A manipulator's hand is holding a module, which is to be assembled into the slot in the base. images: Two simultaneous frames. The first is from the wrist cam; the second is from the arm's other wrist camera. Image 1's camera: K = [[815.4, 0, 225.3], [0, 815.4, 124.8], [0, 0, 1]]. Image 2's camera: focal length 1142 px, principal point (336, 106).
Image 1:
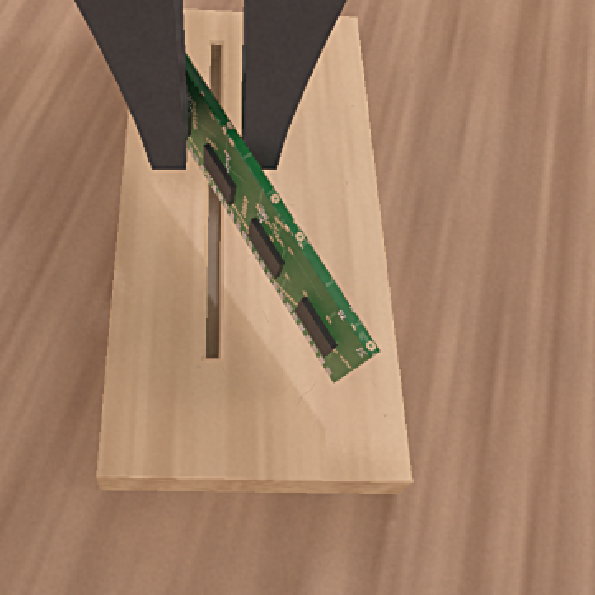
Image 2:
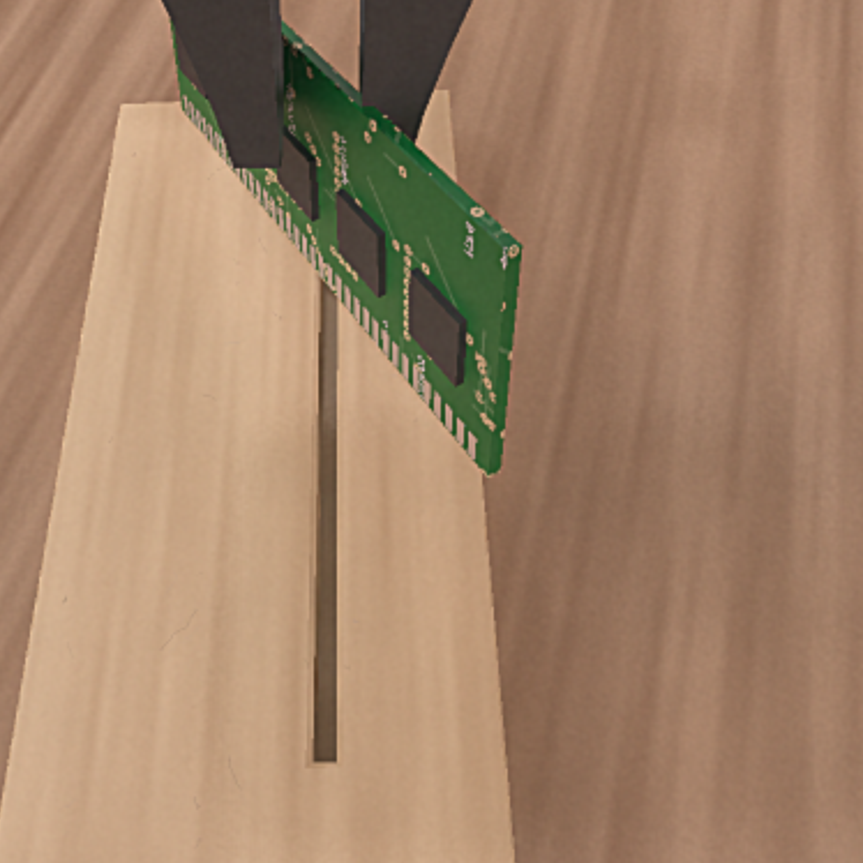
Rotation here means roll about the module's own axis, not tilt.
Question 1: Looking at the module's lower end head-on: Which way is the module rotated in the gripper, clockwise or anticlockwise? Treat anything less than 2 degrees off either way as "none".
Clockwise
